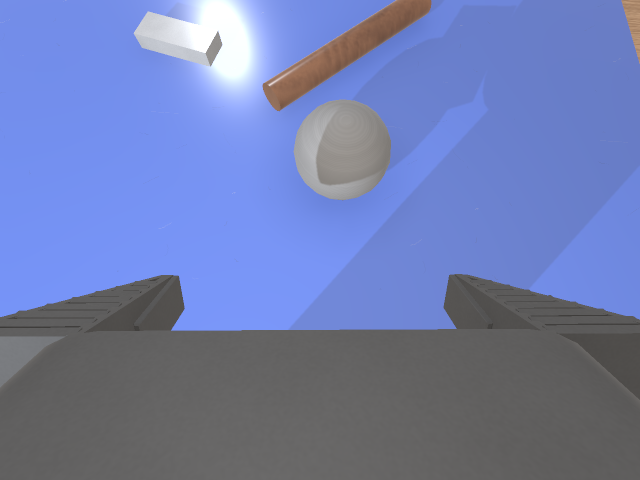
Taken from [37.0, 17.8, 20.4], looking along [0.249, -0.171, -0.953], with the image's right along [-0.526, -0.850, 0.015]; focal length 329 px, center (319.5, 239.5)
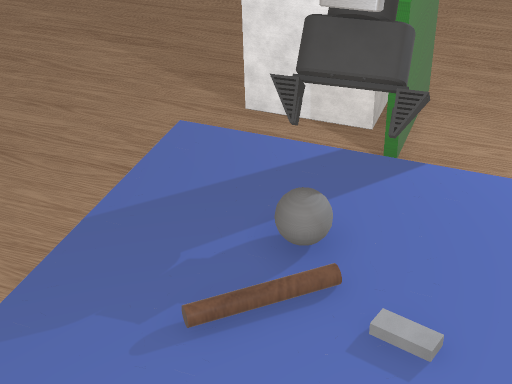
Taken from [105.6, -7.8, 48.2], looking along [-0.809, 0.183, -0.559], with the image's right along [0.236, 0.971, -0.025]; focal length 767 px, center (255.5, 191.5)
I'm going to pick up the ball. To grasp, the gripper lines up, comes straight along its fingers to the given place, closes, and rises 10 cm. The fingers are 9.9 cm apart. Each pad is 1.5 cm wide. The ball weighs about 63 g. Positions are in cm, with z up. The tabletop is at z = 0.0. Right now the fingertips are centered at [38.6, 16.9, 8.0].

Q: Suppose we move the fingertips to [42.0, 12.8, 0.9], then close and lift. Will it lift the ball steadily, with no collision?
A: No

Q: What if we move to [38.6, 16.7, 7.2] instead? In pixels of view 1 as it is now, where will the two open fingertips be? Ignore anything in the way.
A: [194, 292] and [442, 291]

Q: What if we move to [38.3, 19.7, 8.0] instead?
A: [110, 339] and [387, 338]

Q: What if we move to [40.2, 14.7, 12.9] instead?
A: [158, 163] and [543, 164]
